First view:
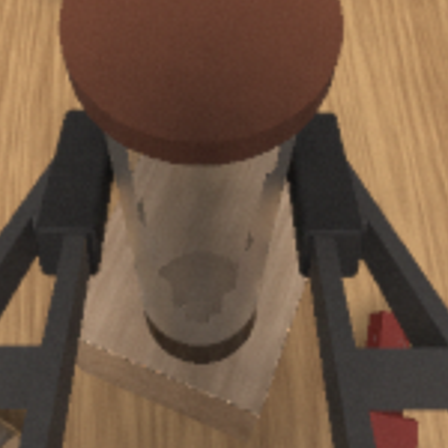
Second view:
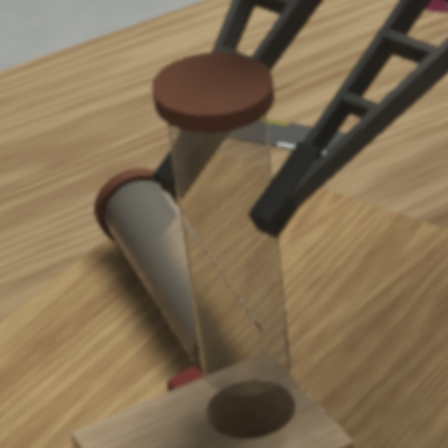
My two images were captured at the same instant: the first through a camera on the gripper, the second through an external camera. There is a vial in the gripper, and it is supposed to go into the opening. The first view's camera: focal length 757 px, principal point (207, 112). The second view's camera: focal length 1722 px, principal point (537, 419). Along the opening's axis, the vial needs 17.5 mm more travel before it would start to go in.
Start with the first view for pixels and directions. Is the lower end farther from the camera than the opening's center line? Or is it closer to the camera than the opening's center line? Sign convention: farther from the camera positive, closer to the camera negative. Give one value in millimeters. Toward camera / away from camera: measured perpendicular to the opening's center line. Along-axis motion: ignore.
-0.1

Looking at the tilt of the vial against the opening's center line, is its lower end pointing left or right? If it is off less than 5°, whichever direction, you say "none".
none
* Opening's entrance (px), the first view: (200, 306)
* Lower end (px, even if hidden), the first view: (199, 286)
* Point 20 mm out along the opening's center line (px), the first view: (201, 282)
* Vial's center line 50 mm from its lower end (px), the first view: (200, 206)
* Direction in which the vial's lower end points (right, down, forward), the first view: [-0.01, 0.50, 0.87]
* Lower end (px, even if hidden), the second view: (247, 369)
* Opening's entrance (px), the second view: (251, 409)
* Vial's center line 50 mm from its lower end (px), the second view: (232, 247)
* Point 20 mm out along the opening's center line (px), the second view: (245, 363)
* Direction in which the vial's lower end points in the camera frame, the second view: [-0.02, 0.74, 0.67]
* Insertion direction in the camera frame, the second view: [-0.02, 0.74, 0.67]
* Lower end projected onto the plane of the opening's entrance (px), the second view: (252, 409)
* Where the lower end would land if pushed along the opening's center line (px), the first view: (199, 306)
